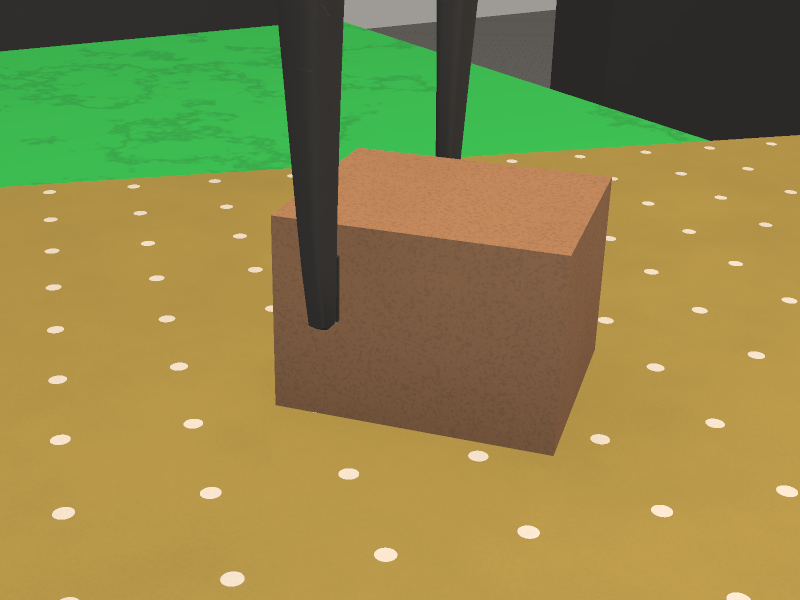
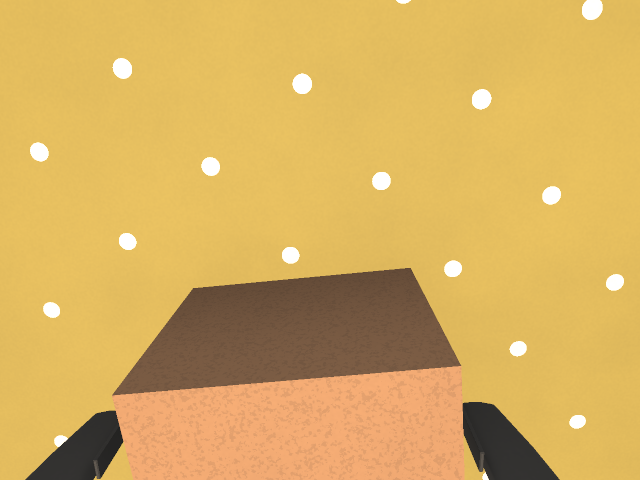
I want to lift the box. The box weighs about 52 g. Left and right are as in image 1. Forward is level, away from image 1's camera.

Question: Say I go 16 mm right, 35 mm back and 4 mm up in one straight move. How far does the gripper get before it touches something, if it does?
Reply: About 6 mm
